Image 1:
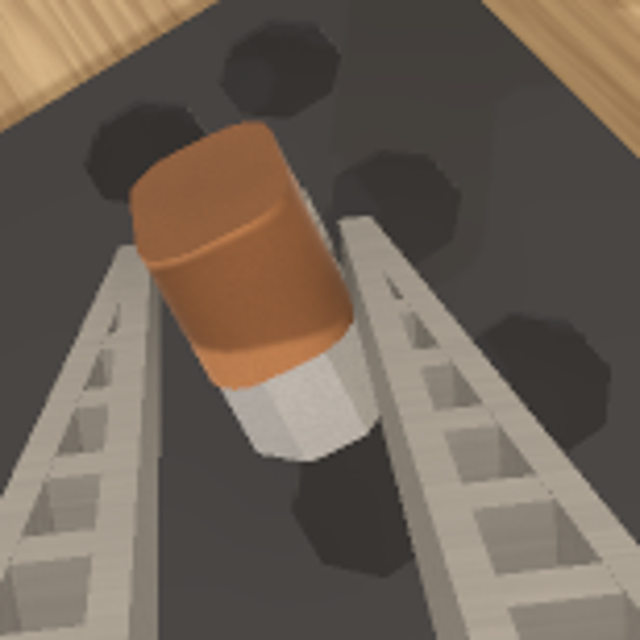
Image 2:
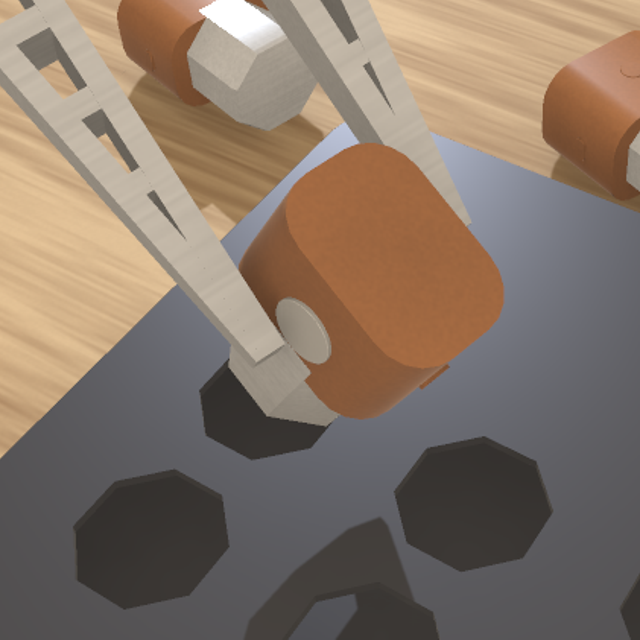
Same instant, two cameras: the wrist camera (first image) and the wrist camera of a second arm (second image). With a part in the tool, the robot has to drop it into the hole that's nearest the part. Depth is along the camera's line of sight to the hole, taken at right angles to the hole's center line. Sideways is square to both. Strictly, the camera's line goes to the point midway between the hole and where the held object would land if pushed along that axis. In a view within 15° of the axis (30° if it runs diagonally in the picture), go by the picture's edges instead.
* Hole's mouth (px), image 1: (369, 493)
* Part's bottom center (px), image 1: (323, 403)
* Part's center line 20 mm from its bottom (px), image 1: (262, 291)
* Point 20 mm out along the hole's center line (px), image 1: (346, 444)
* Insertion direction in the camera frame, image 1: [0.24, 0.61, 0.76]
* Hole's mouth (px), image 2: (271, 398)
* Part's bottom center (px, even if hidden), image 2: (299, 353)
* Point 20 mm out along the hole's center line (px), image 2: (255, 313)
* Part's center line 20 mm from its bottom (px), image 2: (348, 303)
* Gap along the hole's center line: 16.4 mm
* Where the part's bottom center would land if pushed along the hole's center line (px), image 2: (310, 422)
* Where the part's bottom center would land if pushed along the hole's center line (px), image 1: (343, 445)
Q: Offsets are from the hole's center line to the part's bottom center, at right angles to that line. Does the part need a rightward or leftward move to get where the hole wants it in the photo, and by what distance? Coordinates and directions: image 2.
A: Leftward, 5.3 mm
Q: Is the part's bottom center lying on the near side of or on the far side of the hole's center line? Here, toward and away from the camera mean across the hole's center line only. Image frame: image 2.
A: Near side
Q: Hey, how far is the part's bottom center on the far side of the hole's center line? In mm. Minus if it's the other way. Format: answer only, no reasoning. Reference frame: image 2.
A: -6.0
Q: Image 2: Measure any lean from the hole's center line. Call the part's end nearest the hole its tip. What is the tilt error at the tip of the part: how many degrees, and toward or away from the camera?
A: 23° away from the camera
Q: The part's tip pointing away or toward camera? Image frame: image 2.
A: away
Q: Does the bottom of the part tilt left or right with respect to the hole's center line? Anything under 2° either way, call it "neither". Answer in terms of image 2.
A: Left
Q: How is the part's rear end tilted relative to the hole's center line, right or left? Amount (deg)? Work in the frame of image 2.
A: 21° right
